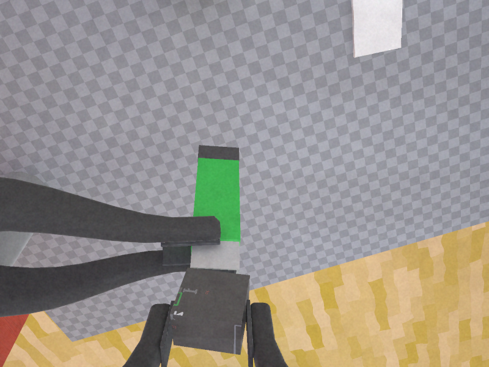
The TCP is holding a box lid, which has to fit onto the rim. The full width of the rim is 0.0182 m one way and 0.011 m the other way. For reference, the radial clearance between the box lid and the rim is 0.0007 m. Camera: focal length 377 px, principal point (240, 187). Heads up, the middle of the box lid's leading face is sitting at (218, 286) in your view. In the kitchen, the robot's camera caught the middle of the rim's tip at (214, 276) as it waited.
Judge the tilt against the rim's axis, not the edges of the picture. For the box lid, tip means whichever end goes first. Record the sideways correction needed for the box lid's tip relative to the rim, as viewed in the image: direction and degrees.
Left, 10.3°
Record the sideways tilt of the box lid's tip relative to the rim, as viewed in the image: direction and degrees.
Right, 10.3°
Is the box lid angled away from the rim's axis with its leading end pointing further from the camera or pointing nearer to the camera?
Further
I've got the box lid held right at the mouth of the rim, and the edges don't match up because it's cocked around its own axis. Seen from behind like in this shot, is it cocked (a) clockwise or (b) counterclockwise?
b
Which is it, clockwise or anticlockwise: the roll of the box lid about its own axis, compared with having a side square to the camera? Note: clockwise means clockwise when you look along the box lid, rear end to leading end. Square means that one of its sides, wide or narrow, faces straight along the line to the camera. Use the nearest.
Anticlockwise
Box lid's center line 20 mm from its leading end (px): (206, 331)
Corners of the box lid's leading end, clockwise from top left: (187, 267), (250, 274), (248, 304), (189, 297)
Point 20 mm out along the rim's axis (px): (212, 328)
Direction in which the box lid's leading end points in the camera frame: [0.15, -0.52, 0.84]
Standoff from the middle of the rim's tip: 3.9 mm
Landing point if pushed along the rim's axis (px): (219, 276)
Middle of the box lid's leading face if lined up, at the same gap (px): (213, 285)
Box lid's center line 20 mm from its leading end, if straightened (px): (217, 340)
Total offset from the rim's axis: 1.9 mm
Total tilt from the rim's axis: 17.6°
